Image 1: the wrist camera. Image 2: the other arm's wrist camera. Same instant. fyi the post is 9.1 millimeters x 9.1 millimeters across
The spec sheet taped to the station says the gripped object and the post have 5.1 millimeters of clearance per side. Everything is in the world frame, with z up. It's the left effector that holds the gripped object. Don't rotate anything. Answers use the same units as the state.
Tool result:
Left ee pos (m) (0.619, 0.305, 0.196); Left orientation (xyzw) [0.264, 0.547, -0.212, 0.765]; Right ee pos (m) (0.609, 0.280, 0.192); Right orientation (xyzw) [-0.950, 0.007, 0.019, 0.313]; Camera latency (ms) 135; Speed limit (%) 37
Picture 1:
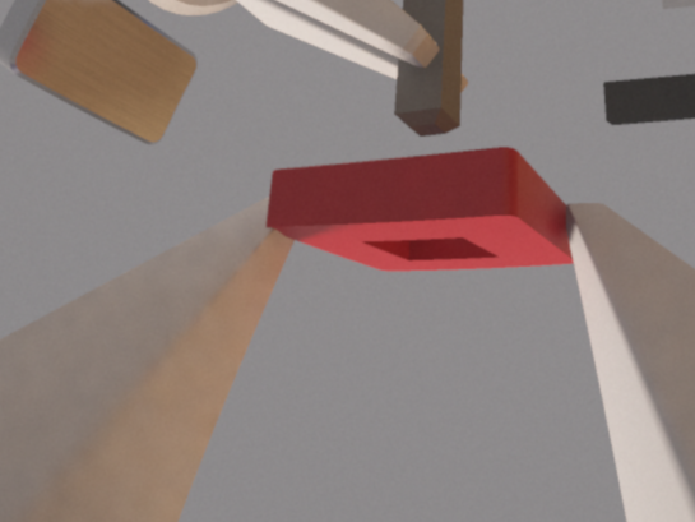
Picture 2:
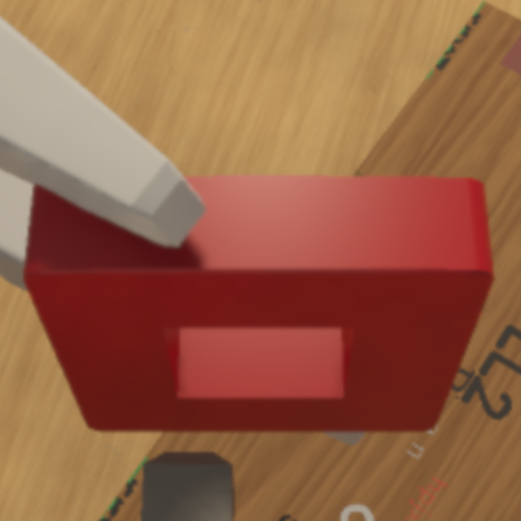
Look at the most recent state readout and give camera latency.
135 ms
